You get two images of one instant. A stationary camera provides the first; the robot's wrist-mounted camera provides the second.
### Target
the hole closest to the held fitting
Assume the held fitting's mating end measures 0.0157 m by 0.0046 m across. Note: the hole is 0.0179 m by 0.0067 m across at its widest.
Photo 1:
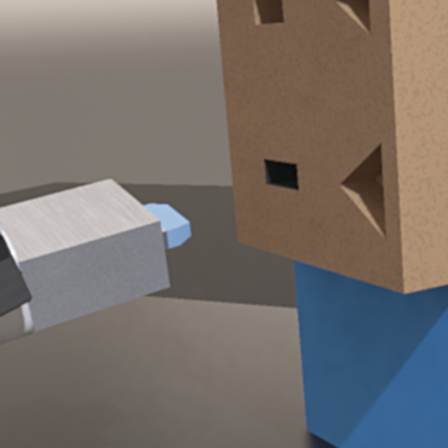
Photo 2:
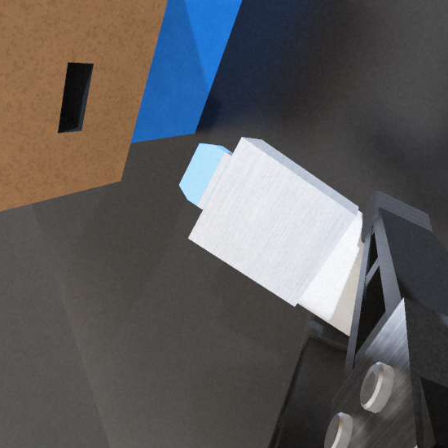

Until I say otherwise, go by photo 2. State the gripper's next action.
Swing the held fitting's rear end 4.0 deg toward the bottom of the picture and 6.5 deg nearer to the camera, pivoting on its tip. Twist it 14.6 deg anticlockwise, as seen from its rear end. Move the held fitting 4.8 mm toward the bottom of the picture and 5.8 mm nearer to the camera. Then guide it straight in.
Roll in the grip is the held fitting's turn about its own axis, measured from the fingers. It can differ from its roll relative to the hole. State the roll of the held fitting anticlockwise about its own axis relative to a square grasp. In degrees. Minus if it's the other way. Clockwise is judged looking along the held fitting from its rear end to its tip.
-14.6
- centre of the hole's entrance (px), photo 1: (281, 174)
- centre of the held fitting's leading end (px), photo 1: (179, 219)
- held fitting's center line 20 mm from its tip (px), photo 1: (99, 243)
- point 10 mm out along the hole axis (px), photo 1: (245, 179)
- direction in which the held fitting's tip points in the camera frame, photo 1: [0.81, -0.30, 0.50]
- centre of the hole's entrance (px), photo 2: (75, 99)
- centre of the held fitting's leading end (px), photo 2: (192, 164)
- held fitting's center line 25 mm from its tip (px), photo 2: (275, 219)
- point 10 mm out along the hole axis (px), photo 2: (108, 124)
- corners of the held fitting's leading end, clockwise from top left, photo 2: (199, 143), (205, 143), (185, 183), (178, 184)
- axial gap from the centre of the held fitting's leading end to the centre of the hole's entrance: 28.9 mm
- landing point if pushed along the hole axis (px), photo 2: (101, 95)
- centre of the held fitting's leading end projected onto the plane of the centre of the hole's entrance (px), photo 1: (284, 203)
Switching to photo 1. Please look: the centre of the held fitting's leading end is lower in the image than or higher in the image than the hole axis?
lower
